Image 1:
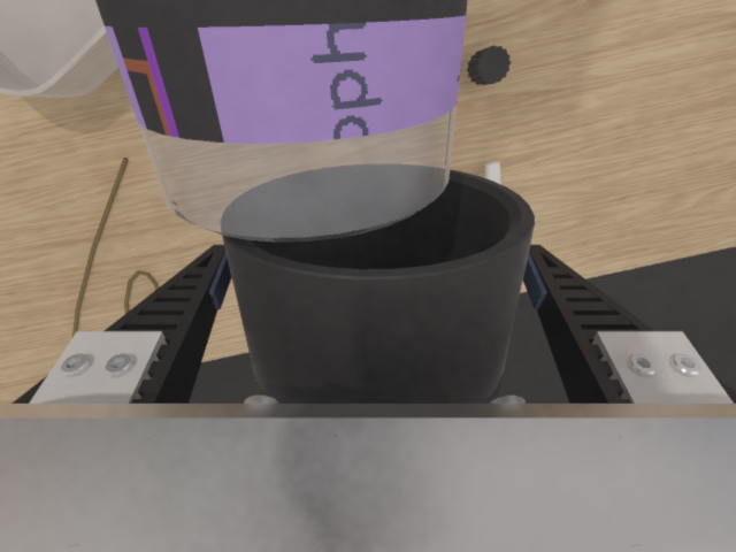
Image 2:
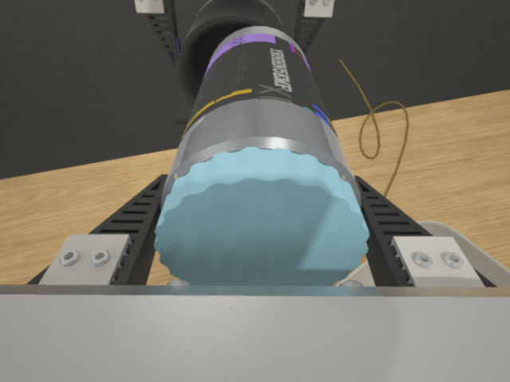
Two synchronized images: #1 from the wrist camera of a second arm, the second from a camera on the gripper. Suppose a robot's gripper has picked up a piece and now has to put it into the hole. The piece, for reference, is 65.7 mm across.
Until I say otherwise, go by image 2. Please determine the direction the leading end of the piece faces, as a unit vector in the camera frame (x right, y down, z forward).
[0.00, -0.69, 0.73]

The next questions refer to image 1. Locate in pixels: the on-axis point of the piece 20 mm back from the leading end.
(302, 88)

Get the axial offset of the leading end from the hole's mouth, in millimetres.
7 mm

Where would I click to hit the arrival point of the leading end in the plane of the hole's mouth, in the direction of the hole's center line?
(314, 205)

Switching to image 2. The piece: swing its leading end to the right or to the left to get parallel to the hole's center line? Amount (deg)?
Left, 0.3 degrees

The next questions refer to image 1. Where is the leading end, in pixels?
(311, 178)

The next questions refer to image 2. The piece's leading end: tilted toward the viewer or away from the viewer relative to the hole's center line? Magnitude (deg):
Away, 4.8 degrees

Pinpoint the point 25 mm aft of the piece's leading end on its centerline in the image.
(258, 99)

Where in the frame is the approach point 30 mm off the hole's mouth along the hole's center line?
(232, 103)

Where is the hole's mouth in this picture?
(235, 80)

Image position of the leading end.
(258, 82)

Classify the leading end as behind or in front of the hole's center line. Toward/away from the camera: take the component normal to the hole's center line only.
In front

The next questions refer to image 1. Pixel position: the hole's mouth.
(375, 201)

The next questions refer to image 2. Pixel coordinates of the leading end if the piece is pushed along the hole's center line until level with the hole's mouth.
(258, 77)

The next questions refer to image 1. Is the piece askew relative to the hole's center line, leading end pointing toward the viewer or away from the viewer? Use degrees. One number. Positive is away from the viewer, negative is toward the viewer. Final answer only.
4.8

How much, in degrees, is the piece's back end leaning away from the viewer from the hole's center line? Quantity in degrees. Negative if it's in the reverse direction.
-4.8
